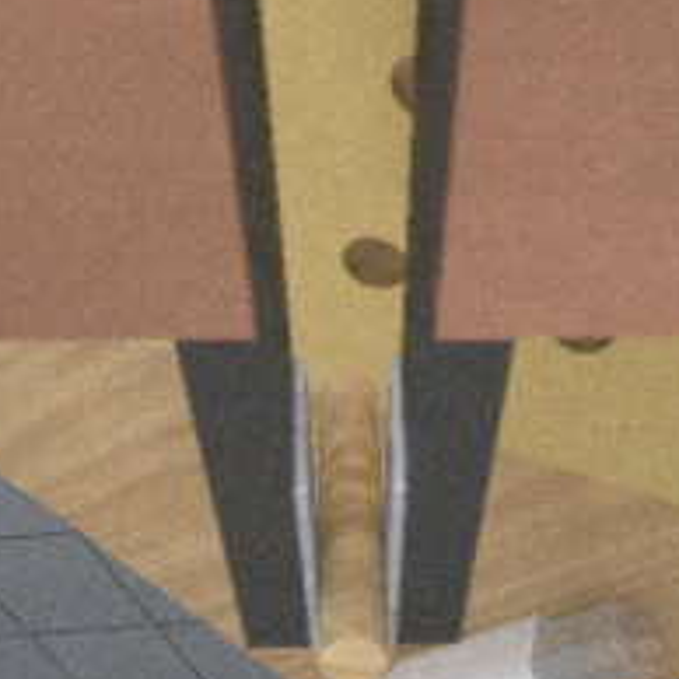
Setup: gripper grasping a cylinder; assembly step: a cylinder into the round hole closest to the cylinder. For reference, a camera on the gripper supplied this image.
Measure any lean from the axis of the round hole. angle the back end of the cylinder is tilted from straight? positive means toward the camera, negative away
+11°
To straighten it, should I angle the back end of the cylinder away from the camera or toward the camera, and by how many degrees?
Away from the camera, 11 degrees
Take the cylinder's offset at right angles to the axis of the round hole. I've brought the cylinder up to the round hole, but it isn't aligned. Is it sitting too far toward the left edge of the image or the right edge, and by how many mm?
The right edge, 1 mm
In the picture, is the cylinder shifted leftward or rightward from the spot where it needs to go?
It's shifted rightward.
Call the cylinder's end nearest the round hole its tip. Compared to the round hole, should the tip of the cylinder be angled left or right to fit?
Right.
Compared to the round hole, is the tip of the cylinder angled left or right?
Left.
